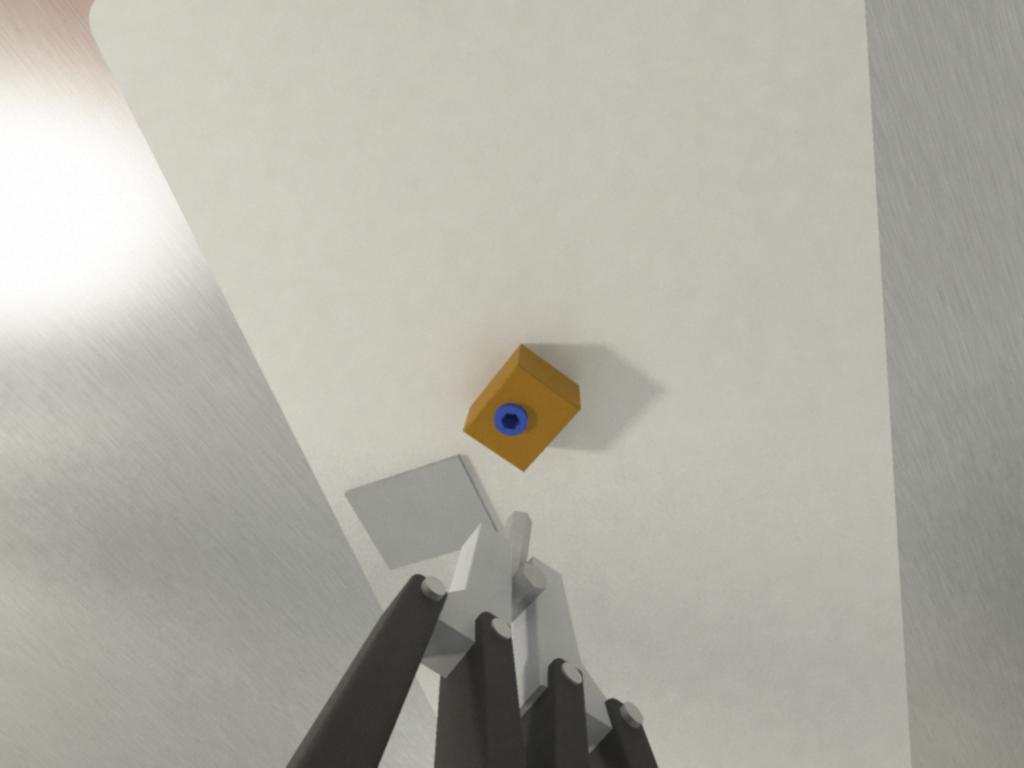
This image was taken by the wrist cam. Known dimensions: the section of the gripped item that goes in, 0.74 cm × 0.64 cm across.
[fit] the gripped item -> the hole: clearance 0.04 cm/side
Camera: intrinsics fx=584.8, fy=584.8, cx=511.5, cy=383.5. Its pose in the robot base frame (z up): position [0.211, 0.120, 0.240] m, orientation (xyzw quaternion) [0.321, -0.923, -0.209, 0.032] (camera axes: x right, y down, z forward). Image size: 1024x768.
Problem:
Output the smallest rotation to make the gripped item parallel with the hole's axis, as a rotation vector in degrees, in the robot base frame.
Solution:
[0, -3, 0]
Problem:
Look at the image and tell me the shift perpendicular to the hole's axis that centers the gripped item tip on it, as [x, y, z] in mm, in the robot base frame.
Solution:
[2.5, 10.5, 0.0]
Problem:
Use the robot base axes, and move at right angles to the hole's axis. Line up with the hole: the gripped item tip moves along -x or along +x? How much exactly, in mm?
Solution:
2.5 mm +x
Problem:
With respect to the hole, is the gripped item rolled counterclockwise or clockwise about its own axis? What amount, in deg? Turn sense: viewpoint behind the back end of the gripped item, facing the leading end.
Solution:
1.0° counterclockwise
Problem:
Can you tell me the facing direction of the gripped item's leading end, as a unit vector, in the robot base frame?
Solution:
[-0.05, 0.00, -1.00]
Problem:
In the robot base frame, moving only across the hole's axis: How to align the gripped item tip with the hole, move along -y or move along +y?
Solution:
+y
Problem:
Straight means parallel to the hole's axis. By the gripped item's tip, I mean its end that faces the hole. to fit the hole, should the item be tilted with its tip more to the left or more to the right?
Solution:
left
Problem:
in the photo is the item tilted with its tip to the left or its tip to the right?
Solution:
right
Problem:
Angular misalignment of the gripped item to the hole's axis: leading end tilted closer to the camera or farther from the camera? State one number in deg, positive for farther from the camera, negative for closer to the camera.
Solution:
+1.4
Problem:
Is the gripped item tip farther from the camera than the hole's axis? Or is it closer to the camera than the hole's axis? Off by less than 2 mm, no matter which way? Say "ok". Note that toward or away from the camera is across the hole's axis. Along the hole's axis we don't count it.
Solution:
closer
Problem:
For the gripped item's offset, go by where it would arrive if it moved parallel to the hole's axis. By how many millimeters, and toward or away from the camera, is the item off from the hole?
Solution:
7.7 mm toward the camera.
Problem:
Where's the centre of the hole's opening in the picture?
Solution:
x=510, y=421
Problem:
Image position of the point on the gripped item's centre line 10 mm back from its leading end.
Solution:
x=516, y=541
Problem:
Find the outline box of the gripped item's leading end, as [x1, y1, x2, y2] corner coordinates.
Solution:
[509, 511, 530, 528]
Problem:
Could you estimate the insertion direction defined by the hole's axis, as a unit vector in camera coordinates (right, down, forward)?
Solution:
[0.07, -0.41, 0.91]
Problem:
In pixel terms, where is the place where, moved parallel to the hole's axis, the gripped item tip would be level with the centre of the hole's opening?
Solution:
x=531, y=407
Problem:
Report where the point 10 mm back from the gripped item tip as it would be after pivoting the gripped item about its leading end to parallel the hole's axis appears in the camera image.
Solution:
x=517, y=542
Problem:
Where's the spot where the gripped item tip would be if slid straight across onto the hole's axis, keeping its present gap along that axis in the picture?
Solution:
x=491, y=537
